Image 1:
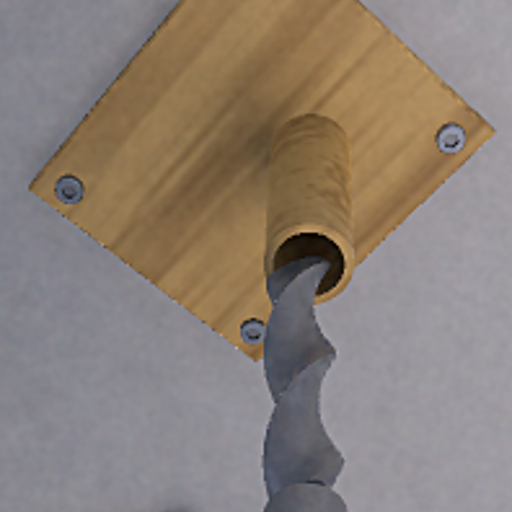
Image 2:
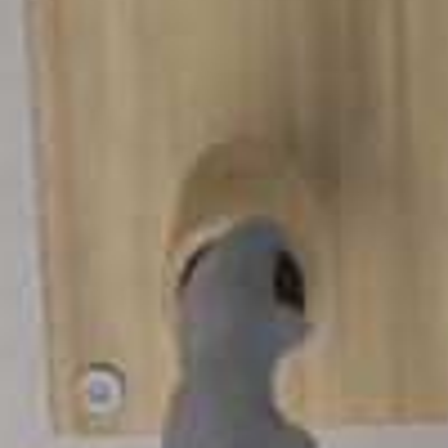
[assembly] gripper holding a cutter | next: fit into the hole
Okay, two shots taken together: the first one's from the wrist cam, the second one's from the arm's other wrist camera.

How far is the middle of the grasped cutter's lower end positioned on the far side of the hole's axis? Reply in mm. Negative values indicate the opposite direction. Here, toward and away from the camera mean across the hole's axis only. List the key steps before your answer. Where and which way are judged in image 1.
Image 1: leading end at (297, 274), hole at (308, 265)
Image 2: leading end at (244, 271), hole at (242, 296)
Let g be the gap along the axis, d the offset away from image 1's camera, and s the offset to the right in image 1
s ≈ -1.8 mm
In image 1 it looks 1.5 mm out along the axis: 0.5 g + 0.87 d + 0.01 s = 1.5
In image 2 it looks -2.2 mm out along the axis: 0.24 g - 0.67 d + 0.7 s = -2.2
Solving: g = 0.4 mm, d = 1.5 mm
Answer: 1.5
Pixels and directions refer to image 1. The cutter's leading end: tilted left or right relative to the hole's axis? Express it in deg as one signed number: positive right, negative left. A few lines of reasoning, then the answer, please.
Leading end at (297, 274)
50 mm back along its center line: (303, 457)
If it were straight, that would be at (291, 468)
The difference has a component of 11.3 px right
At about 7.52 px/mm, that's 11.3 / 7.52 = 1.5 mm
Its back end leans asin(1.5 / 50) = 2° that way, so its leading end points left
Answer: -2
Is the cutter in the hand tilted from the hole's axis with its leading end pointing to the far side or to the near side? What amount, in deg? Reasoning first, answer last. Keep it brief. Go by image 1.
Leading end at (297, 274)
50 mm back along its center line: (303, 457)
If it were straight, that would be at (291, 468)
The difference has a component of 11.0 px to the near side
At about 6.03 px/mm, that's 11.0 / 6.03 = 1.8 mm
Its back end leans asin(1.8 / 50) = 2° that way, so its leading end points to the far side
Answer: far side, 2 deg
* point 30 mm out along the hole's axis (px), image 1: (306, 373)
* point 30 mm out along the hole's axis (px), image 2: (237, 393)
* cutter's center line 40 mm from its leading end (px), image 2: (240, 428)
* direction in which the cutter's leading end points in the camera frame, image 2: [-0.01, -0.25, 0.97]
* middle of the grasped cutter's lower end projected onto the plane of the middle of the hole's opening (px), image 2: (244, 270)
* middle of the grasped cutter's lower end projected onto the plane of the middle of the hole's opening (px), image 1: (297, 273)
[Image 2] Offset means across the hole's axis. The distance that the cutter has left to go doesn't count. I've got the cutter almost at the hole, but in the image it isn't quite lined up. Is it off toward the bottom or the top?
top
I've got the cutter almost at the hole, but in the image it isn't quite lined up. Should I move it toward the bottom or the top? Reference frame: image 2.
bottom
